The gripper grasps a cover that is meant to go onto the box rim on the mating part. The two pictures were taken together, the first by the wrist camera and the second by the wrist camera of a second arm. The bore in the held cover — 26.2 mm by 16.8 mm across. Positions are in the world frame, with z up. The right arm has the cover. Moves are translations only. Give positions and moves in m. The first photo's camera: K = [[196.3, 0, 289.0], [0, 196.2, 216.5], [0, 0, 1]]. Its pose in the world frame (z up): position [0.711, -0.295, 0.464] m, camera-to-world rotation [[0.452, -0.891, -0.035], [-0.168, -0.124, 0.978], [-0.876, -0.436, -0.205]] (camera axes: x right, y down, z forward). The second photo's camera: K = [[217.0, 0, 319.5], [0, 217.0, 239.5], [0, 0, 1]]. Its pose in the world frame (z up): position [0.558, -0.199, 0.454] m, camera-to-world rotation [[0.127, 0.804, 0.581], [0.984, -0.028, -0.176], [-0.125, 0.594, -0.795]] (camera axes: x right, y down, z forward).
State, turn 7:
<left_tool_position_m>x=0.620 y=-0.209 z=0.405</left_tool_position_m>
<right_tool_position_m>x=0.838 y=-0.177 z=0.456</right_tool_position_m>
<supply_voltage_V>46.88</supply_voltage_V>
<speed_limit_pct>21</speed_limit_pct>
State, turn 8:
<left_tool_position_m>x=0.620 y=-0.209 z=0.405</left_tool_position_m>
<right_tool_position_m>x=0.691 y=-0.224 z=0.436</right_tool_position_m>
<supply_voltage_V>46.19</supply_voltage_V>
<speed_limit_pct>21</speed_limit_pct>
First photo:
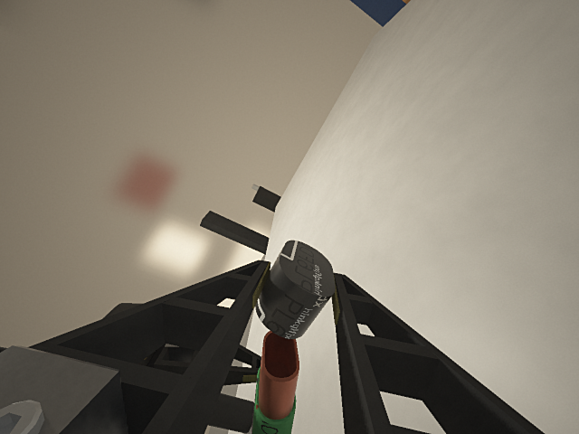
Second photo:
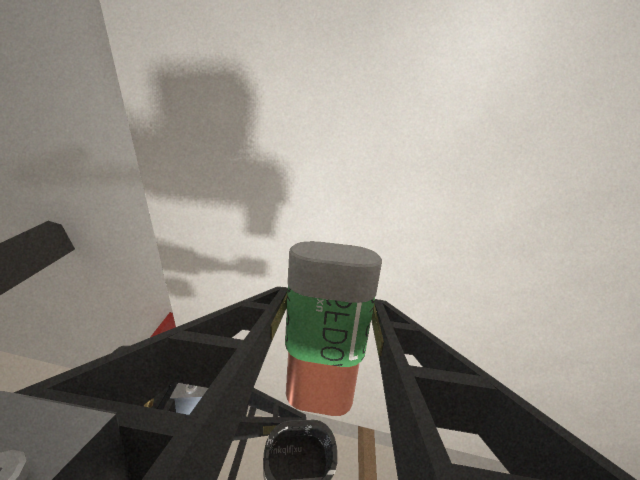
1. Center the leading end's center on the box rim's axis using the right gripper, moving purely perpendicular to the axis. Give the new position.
x=0.693 y=-0.220 z=0.434
